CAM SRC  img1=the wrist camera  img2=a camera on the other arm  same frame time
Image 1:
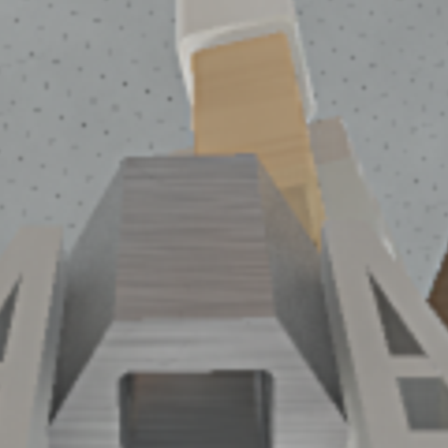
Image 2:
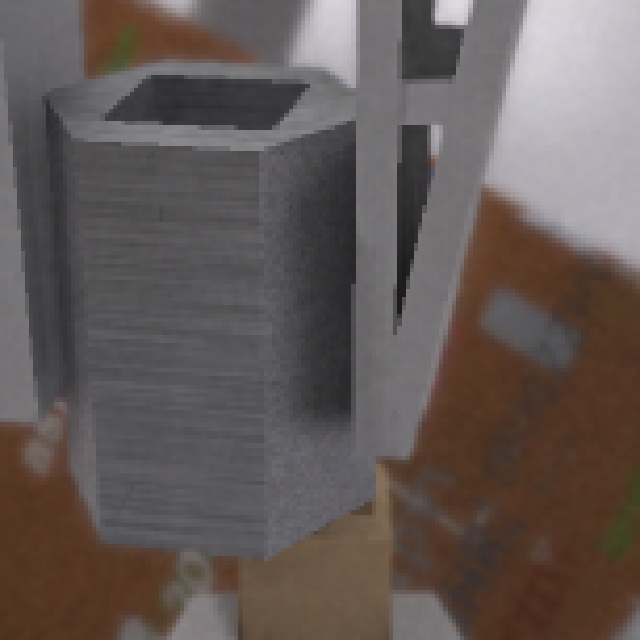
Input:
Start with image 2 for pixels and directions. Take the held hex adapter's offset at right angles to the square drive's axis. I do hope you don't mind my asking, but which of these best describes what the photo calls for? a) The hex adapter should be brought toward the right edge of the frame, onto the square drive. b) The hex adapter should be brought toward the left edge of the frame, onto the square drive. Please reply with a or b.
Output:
a

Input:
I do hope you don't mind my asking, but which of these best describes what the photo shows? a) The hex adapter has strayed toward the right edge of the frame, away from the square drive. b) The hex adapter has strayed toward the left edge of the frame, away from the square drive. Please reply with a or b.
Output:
b

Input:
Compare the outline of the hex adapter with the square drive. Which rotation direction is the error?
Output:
Clockwise

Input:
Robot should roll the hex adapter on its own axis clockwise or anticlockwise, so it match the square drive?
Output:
anticlockwise
